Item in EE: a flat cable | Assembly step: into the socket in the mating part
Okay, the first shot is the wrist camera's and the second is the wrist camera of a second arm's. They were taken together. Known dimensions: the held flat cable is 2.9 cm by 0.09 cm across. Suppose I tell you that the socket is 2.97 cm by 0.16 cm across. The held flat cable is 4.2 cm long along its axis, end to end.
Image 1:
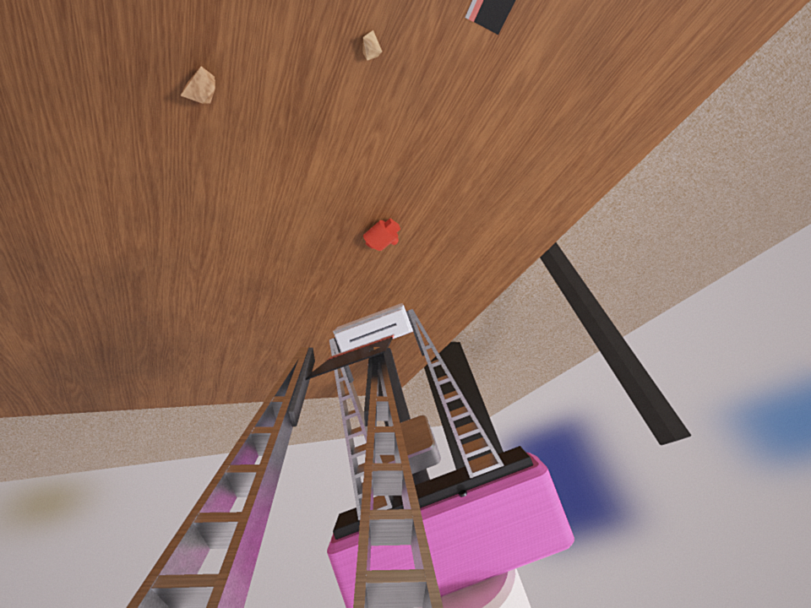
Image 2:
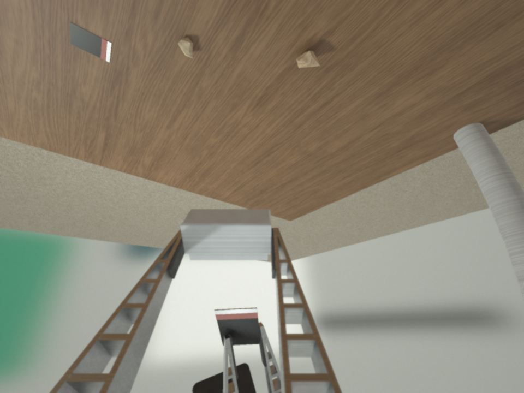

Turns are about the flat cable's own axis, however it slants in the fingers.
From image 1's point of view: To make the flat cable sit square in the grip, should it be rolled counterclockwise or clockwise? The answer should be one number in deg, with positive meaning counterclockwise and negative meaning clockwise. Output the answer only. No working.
-20
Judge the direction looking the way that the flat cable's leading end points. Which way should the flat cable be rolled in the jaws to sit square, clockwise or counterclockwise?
Clockwise
